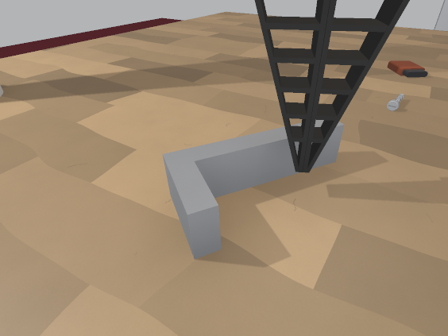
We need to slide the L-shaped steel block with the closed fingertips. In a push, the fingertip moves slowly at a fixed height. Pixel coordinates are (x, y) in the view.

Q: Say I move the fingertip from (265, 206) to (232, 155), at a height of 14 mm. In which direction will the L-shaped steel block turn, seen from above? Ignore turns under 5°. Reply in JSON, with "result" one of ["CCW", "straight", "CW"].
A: {"result": "CW"}
